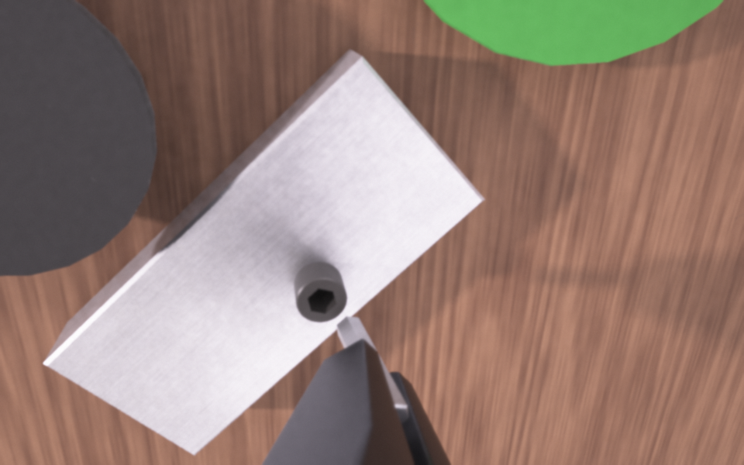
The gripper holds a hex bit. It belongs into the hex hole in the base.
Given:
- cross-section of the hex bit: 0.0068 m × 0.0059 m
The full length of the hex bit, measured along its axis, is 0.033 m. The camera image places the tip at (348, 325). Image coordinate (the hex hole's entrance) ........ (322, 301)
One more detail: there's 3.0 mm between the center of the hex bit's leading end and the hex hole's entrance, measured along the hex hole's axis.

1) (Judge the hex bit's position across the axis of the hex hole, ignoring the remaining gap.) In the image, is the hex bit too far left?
No
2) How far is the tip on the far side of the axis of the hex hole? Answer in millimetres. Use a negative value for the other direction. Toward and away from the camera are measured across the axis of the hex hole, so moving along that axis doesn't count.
7.0
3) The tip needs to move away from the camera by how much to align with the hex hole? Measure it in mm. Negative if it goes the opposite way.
-7.0
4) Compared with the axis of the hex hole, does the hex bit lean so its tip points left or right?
left
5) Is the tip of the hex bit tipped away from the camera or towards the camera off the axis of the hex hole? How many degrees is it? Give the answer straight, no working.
3 degrees towards
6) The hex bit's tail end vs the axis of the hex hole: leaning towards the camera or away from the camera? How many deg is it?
3 degrees away
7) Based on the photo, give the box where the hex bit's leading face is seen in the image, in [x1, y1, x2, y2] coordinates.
[337, 316, 358, 334]
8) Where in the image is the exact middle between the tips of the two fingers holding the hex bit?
(368, 369)
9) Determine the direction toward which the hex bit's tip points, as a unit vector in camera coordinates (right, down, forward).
[-0.32, -0.40, 0.86]
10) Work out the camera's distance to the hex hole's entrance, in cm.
14.0 cm
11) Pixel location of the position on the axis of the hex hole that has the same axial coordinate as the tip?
(323, 307)
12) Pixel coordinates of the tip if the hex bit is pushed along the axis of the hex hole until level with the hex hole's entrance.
(346, 319)
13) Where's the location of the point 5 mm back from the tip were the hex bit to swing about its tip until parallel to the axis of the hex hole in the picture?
(351, 336)
